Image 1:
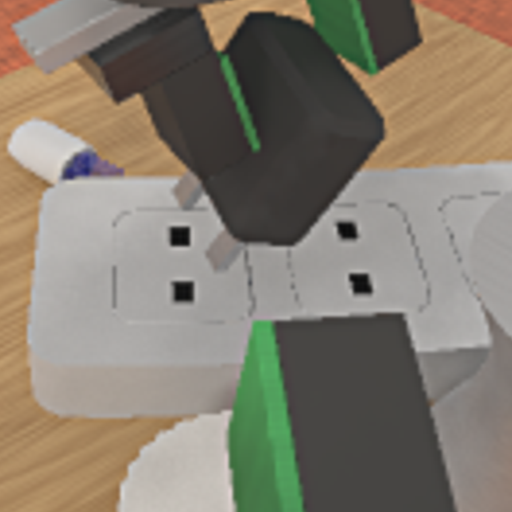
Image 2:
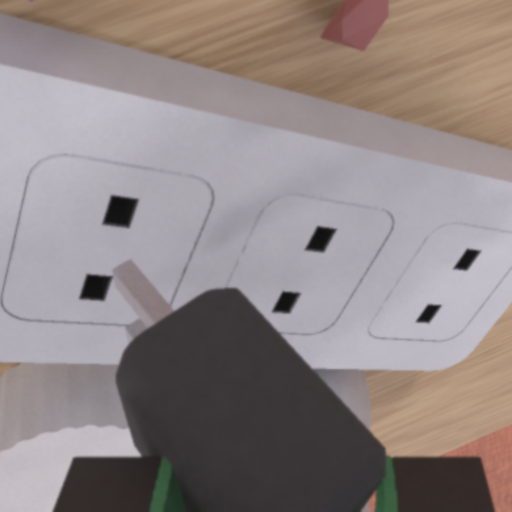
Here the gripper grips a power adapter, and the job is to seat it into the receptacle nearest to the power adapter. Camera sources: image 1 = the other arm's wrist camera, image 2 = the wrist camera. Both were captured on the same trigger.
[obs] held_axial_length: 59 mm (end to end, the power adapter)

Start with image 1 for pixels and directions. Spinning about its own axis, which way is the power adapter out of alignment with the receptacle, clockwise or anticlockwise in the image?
It's out anticlockwise.

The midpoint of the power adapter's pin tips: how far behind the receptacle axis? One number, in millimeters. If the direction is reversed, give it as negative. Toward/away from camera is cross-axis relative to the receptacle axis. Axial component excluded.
-1.3

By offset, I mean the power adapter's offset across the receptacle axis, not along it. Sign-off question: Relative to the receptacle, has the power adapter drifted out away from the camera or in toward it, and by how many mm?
In toward the camera, 1.3 mm

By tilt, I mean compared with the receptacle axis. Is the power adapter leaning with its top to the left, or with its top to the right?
Top to the right

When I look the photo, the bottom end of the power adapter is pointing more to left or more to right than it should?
left

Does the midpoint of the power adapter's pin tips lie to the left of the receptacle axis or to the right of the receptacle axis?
Right

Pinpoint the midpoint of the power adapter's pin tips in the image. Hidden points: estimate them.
(197, 231)

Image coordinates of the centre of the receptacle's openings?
(181, 263)

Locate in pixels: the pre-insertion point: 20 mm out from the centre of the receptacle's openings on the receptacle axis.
(183, 207)

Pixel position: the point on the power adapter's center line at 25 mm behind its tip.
(247, 165)

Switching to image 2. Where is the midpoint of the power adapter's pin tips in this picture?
(128, 302)

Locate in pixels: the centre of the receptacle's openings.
(107, 251)

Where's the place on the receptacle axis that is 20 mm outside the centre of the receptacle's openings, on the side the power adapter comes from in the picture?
(113, 322)

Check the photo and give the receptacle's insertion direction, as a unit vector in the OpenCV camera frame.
[-0.30, -0.61, 0.74]

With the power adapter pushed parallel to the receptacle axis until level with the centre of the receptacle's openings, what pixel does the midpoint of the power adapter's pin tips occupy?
(123, 258)

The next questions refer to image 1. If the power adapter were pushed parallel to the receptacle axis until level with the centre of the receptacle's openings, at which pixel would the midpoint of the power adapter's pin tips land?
(195, 267)
